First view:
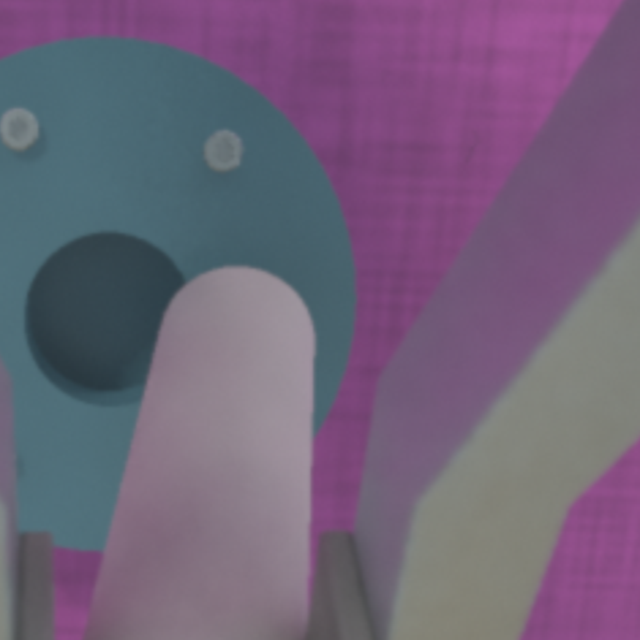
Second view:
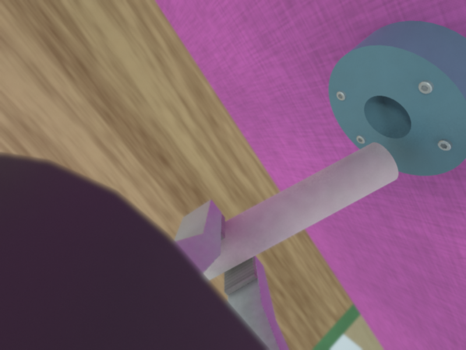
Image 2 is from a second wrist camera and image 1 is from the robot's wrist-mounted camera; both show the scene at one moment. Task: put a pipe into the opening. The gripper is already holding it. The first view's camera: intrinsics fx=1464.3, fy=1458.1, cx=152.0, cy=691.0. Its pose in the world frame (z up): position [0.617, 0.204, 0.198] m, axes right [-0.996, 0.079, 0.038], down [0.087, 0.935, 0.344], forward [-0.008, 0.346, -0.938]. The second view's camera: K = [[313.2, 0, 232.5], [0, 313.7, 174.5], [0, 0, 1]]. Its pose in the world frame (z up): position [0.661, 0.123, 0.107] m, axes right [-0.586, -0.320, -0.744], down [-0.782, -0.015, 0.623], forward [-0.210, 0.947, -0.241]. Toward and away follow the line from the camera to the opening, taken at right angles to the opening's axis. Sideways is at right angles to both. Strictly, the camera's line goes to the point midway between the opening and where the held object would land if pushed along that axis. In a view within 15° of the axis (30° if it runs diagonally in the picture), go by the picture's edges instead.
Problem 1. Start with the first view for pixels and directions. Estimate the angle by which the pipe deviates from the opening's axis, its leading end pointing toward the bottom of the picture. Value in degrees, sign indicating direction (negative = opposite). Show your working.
Leading end at [236, 342]
50 mm back along its center line: [206, 562]
If it were straight, that would be at [292, 413]
The difference has a component of 153.1 px toward the bottom of the picture
At about 11.61 px/mm, that's 153.1 / 11.61 = 13.2 mm
Its tail end leans asin(13.2 / 50) = 15° that way, so its leading end points toward the top of the picture
Answer: -15
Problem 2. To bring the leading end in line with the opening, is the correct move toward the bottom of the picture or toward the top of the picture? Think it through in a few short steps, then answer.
Leading end at [236, 342], opening at [109, 321]
Gap along the axis ≈ 10.1 mm
Pushed straight in, it lands at [229, 332]
Its miss has a component of 11.6 px toward the bottom of the picture
Scale that way ≈ 8.46 px/mm
Offset = 11.6 / 8.46 = 1.4 mm
Answer: up
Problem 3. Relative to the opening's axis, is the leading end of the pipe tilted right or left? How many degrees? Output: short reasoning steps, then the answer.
Leading end at [236, 342]
50 mm back along its center line: [206, 562]
If it were straight, that would be at [292, 413]
The difference has a component of 79.7 px left
At about 11.78 px/mm, that's 79.7 / 11.78 = 6.8 mm
Its tail end leans asin(6.8 / 50) = 8° that way, so its leading end points right
Answer: right, 8°
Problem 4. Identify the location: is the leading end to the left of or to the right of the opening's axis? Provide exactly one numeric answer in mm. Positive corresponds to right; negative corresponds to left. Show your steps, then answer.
Leading end at [236, 342], opening at [109, 321]
Gap along the axis ≈ 10.1 mm
Pushed straight in, it lands at [229, 332]
Its miss has a component of 119.6 px right
Scale that way ≈ 8.28 px/mm
Offset = 119.6 / 8.28 = 14.4 mm
Answer: 14.4
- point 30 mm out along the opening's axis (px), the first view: [112, 352]
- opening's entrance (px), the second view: [386, 117]
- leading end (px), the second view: [382, 161]
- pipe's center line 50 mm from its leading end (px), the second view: [276, 218]
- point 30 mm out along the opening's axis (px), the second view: [336, 163]
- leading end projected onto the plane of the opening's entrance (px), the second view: [398, 146]
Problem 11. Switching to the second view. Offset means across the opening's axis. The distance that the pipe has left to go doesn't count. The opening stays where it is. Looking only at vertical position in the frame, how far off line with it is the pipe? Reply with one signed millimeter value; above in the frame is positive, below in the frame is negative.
-11.6 mm
